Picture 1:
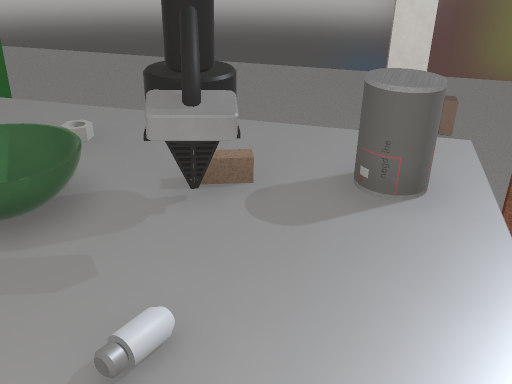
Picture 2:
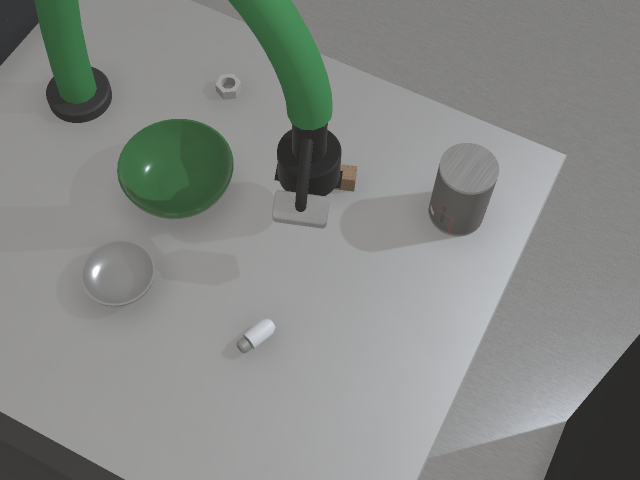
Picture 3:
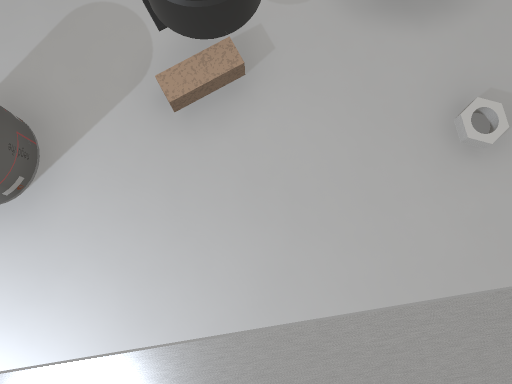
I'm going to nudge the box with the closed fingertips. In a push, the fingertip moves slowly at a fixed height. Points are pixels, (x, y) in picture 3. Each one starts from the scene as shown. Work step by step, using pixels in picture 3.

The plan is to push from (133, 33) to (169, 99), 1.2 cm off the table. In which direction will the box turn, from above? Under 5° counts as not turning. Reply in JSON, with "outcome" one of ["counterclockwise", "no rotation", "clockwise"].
Center of mass: (201, 75)
Looking along the push, its line passes 3.0 cm right of the center of mass.
Pushing on the right turns it counterclockwise.
Answer: {"outcome": "counterclockwise"}

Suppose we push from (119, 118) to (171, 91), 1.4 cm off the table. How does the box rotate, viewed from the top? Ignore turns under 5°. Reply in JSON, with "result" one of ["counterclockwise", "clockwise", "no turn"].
Center of mass: (201, 75)
The line of the push goes through the center of mass.
That leaves almost no lever to turn it.
Answer: {"result": "no turn"}

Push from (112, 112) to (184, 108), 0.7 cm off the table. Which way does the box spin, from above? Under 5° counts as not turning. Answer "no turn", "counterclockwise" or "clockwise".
Center of mass: (201, 75)
Looking along the push, its line passes 2.3 cm right of the center of mass.
Pushing on the right turns it counterclockwise.
Answer: counterclockwise
